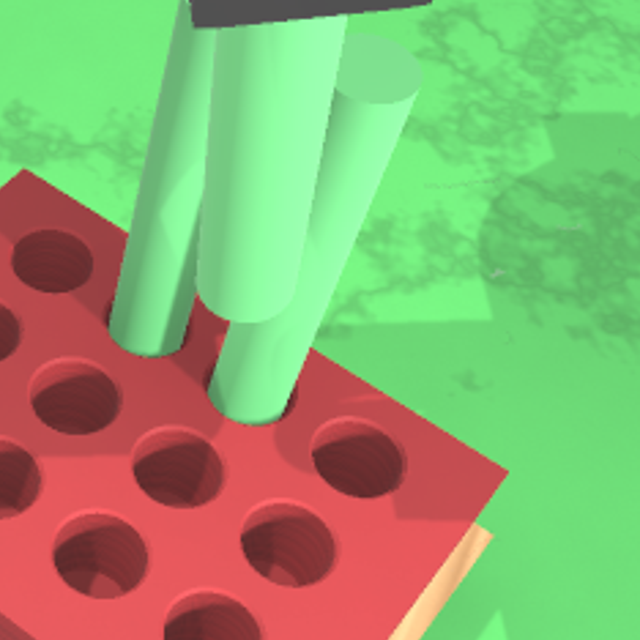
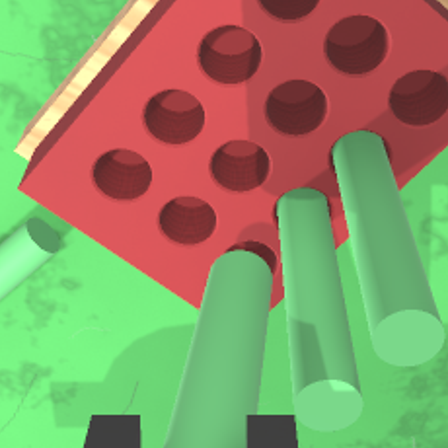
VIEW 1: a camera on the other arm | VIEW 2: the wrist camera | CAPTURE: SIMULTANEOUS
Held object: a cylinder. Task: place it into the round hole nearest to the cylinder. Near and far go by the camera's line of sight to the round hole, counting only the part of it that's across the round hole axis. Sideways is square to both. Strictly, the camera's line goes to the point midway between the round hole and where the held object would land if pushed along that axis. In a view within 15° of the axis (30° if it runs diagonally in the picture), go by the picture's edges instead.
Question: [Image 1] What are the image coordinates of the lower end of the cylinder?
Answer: (245, 281)
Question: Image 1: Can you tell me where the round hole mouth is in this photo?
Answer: (178, 466)
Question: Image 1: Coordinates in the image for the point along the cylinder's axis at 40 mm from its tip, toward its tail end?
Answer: (274, 67)
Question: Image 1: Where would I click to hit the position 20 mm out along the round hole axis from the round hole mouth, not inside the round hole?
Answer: (202, 393)
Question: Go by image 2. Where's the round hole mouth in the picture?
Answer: (240, 167)
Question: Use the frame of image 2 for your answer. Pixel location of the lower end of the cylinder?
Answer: (240, 279)
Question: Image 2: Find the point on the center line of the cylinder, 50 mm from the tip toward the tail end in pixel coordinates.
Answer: (211, 433)
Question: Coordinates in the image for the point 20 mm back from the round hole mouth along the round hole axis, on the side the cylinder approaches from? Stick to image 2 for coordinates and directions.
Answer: (241, 209)
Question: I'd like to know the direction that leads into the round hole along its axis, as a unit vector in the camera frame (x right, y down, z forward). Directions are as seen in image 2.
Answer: [0.00, -0.46, 0.89]
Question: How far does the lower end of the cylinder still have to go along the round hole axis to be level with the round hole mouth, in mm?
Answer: 46.0 mm
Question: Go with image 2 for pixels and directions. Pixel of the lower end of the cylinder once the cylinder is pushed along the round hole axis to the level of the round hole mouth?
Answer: (239, 169)
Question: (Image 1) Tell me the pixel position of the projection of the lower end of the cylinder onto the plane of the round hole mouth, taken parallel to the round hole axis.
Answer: (183, 467)
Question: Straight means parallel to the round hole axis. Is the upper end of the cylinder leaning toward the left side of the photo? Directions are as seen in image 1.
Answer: Yes
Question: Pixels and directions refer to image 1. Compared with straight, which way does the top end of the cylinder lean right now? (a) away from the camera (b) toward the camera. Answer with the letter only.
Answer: b
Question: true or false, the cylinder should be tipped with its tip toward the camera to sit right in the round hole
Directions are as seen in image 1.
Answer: true
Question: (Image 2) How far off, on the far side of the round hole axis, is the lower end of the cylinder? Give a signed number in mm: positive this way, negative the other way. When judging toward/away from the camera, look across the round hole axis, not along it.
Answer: 0.7
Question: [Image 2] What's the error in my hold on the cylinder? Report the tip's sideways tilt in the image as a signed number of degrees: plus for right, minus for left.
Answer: 5.3°
